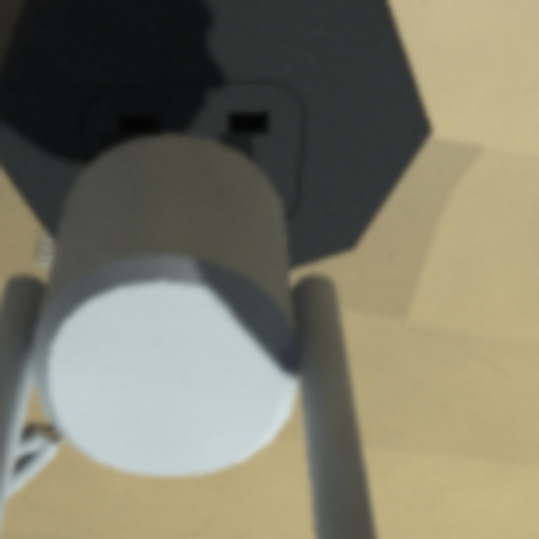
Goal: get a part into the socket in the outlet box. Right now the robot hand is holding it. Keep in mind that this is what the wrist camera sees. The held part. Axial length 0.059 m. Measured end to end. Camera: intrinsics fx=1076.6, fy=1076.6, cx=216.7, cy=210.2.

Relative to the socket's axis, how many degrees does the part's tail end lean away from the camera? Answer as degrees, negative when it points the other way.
-10
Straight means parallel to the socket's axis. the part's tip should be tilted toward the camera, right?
yes
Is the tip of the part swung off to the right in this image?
Yes.
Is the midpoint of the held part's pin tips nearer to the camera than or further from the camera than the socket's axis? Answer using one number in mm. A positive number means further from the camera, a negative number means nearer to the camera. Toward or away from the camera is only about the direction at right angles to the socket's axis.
-5.4
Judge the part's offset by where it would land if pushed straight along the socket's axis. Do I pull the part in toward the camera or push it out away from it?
Push it out away from the camera, 5.4 mm.
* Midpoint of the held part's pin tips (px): (177, 184)
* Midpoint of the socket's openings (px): (194, 163)
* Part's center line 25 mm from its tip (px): (173, 256)
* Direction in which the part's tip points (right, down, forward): [0.00, -0.52, 0.86]
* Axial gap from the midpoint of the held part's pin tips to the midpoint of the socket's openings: 13.2 mm
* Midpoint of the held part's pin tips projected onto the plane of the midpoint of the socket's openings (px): (175, 143)
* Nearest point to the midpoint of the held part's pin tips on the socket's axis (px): (197, 204)
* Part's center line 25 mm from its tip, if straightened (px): (183, 274)
